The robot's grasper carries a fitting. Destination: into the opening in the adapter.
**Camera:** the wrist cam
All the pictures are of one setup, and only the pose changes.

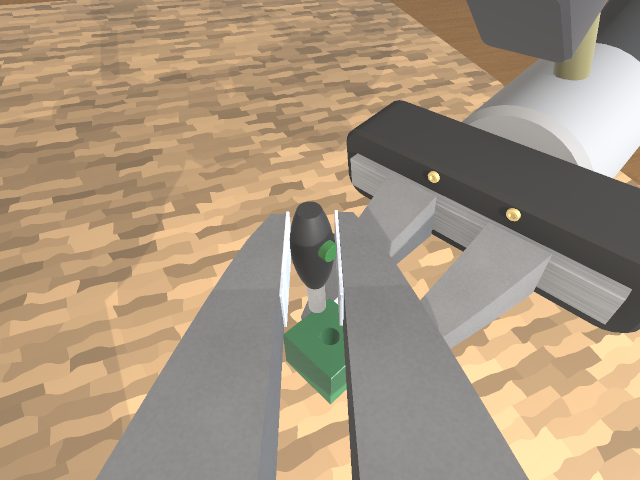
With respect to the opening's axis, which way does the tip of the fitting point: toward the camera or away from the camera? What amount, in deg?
4° away
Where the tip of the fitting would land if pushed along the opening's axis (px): [317, 311]
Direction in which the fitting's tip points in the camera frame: [0.04, 0.69, 0.72]
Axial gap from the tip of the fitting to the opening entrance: 2.8 mm

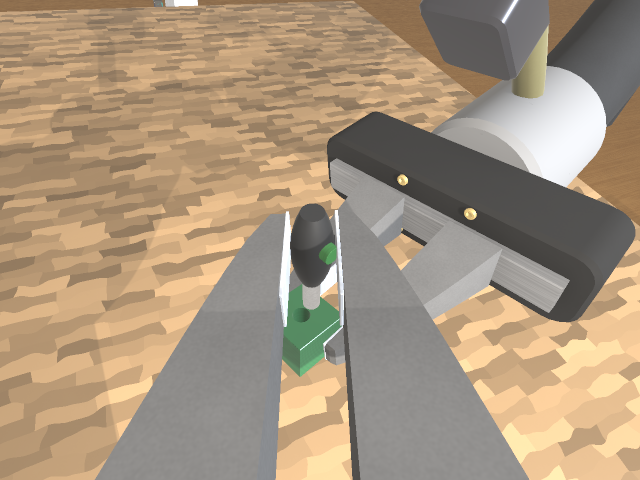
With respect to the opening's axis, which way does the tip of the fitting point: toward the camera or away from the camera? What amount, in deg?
9° away
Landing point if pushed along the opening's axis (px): [311, 320]
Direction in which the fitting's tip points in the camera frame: [-0.02, 0.65, 0.76]
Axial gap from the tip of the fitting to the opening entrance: 9.5 mm

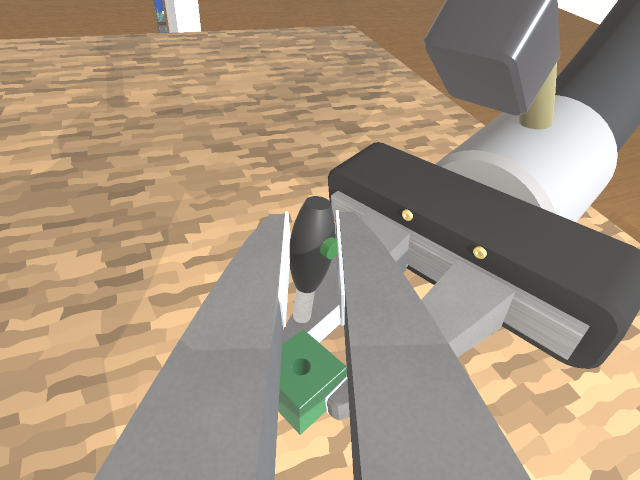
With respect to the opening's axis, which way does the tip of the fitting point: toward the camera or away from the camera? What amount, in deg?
1° toward
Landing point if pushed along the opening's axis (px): [302, 347]
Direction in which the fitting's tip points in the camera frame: [-0.12, 0.79, 0.60]
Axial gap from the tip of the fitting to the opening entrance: 15.3 mm

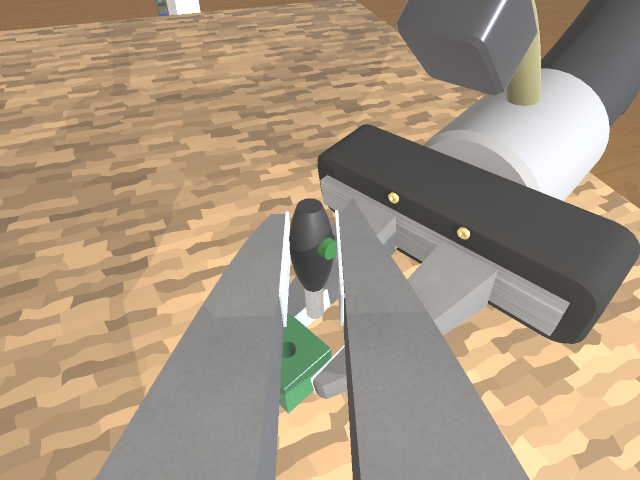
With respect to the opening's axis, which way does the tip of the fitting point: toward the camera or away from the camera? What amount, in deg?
0°
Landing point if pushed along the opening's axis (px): [316, 339]
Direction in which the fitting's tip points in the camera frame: [0.03, 0.75, 0.66]
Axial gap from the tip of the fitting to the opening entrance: 14.7 mm

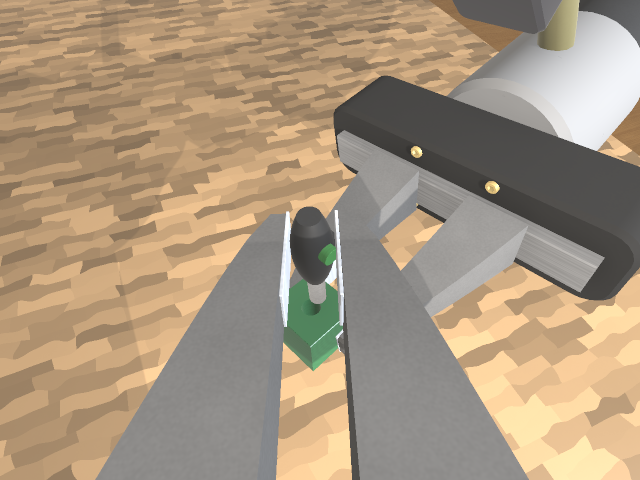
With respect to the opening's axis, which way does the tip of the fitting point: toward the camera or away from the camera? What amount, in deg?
8° away
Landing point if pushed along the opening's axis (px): [317, 297]
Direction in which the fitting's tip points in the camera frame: [0.05, 0.59, 0.81]
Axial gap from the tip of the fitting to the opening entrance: 0.5 mm
